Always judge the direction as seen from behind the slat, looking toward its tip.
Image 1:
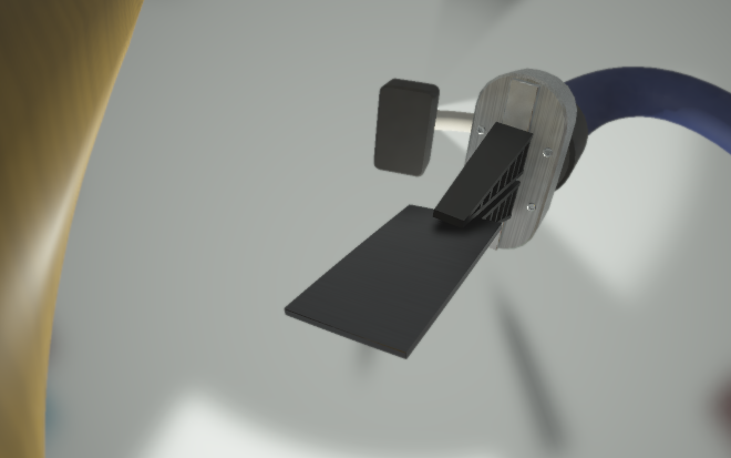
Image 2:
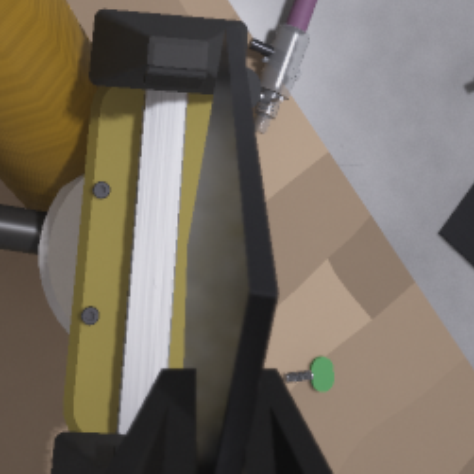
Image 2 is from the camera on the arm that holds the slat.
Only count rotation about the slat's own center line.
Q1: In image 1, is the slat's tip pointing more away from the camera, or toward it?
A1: Toward

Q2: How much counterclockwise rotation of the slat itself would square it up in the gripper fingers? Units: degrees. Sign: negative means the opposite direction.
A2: 9

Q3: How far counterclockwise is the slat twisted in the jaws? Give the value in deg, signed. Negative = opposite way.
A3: -9
